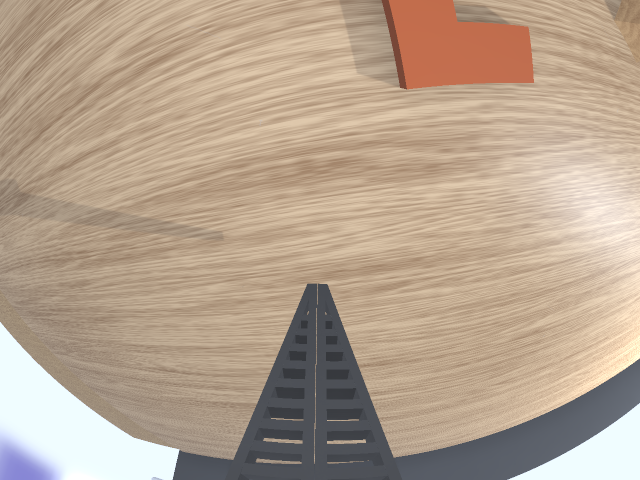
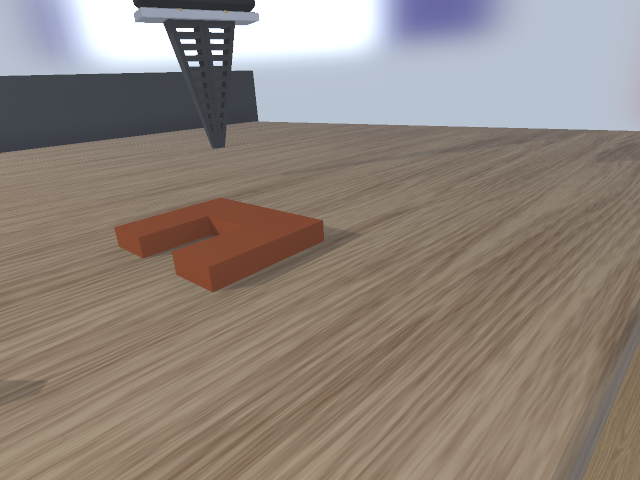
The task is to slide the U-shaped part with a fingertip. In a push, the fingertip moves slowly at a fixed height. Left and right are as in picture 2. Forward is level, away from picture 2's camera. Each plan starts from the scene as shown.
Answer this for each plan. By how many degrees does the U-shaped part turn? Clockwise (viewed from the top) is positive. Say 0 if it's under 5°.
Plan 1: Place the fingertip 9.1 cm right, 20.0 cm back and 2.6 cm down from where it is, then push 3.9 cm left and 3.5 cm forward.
0
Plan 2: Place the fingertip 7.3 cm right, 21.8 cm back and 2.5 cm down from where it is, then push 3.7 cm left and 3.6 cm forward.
11
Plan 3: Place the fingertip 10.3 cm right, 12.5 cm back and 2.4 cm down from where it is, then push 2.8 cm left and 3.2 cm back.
13
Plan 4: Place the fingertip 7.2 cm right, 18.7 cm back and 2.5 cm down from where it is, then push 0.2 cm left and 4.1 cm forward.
-18
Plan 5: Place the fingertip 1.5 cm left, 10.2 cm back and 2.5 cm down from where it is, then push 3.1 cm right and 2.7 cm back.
0
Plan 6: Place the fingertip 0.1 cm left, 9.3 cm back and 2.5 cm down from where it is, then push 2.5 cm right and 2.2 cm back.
10
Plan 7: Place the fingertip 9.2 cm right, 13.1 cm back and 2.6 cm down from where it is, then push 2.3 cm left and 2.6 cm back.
17
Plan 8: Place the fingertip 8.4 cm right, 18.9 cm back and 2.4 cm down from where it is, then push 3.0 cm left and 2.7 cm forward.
0
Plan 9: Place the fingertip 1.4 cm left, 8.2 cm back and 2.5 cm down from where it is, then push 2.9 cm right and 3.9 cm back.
0
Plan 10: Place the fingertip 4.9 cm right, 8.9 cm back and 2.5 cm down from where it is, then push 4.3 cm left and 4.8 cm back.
-40
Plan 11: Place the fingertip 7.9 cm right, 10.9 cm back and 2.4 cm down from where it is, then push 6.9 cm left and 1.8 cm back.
-34
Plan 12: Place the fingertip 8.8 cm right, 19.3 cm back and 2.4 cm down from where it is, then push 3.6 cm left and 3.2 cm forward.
0
